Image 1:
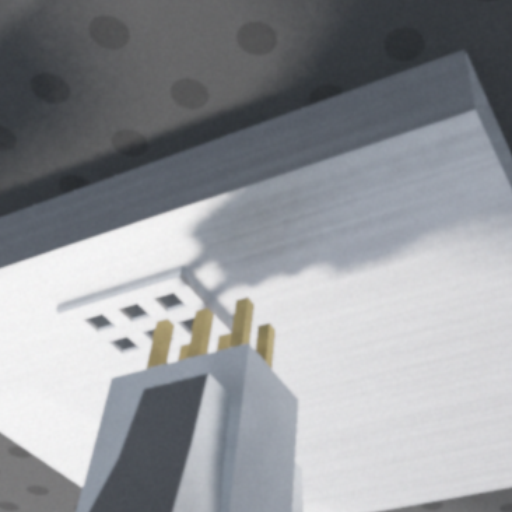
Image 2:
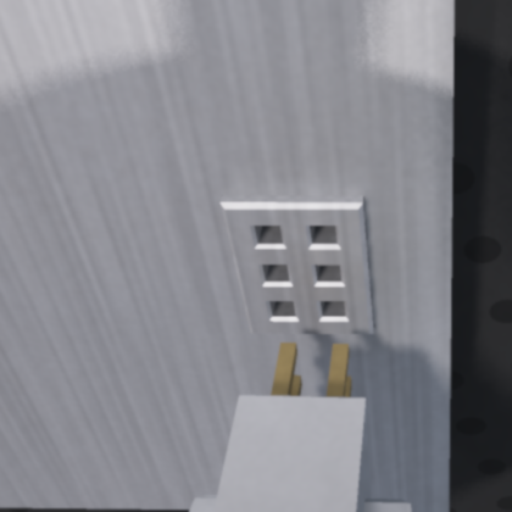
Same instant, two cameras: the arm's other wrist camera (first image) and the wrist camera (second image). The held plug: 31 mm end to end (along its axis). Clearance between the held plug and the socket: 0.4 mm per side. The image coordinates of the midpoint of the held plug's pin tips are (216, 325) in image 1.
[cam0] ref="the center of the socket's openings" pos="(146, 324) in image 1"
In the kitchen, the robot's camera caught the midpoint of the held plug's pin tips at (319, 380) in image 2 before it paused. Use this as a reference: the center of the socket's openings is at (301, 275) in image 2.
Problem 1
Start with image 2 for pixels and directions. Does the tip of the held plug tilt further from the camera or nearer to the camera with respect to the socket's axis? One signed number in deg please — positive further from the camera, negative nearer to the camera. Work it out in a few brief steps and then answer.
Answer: If it were straight, the held plug would be seen about 53° from end-on
It's seen about 53° from end-on
Its tail end leans 53 - 53 = 0°
Answer: 0

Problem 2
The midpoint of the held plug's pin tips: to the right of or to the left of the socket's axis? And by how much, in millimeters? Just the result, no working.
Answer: Right, 3.2 mm

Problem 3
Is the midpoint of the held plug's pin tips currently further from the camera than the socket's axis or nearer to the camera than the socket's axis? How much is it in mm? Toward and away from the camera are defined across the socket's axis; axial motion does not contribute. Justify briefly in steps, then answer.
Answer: Image 2: tip at (319, 380), socket at (301, 275)
Image 1: tip at (216, 325), socket at (146, 324)
Let g be the gap along the axis, d the offset away from image 2's camera, and s the offset to the right in image 2
s ≈ 3.2 mm
In image 2 it looks 10.1 mm out along the axis: 0.73 g + 0.69 d - 0.02 s = 10.1
In image 1 it looks -1.3 mm out along the axis: 0.83 g - 0.29 d - 0.48 s = -1.3
Solving: g = 4.0 mm, d = 10.5 mm
Answer: Further, 10.5 mm

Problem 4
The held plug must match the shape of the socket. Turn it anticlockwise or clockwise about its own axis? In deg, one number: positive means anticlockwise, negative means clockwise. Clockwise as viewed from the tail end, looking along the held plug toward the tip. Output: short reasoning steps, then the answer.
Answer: Across its tip, its midline runs from (286, 379) to (351, 380)
Matched to the socket, that would run from (286, 380) to (351, 380)
So it's rolled about 1° clockwise
Answer: 1

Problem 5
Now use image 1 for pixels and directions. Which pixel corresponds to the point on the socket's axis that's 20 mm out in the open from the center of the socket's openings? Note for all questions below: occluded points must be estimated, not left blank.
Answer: (107, 487)

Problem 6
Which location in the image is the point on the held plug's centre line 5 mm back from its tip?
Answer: (210, 364)

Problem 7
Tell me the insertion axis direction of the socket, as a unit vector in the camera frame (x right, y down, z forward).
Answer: [0.02, -0.67, 0.74]

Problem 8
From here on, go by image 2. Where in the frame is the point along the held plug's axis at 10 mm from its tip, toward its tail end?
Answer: (307, 467)

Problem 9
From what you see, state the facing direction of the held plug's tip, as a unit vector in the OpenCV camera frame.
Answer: [0.02, -0.67, 0.74]

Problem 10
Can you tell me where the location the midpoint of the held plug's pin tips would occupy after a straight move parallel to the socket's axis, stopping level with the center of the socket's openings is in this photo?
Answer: (323, 349)

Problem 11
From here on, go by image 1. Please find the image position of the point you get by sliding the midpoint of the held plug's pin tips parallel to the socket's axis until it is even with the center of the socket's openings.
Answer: (220, 296)

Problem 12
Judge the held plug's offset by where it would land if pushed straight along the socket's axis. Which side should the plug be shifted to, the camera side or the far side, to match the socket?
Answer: The far side, 7.8 mm.

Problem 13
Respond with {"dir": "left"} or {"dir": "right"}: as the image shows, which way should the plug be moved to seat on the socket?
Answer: {"dir": "left"}

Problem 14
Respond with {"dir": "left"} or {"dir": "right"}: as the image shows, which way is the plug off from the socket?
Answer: {"dir": "right"}
